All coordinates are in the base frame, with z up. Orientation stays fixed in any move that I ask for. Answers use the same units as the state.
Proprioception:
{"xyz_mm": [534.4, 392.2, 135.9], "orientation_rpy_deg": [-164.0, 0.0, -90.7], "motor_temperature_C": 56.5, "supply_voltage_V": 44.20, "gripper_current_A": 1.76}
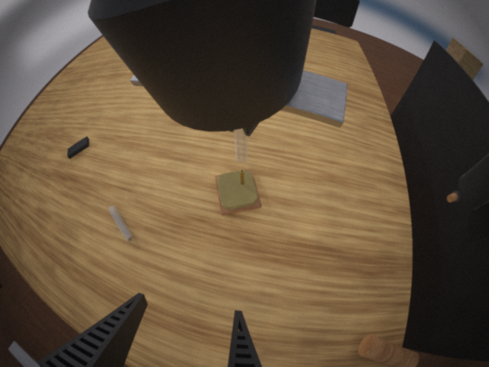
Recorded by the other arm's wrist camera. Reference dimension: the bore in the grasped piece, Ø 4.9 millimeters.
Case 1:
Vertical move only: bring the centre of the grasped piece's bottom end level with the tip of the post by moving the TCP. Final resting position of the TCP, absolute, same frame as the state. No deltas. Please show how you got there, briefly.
Now at [534.4, 392.2, 135.9]
Move by [0.0, 0.0, -22.5]
x: 534.4 + 0.0 = 534.4
y: 392.2 + 0.0 = 392.2
z: 135.9 - 22.5 = 113.4
Final answer: [534.4, 392.2, 113.4]
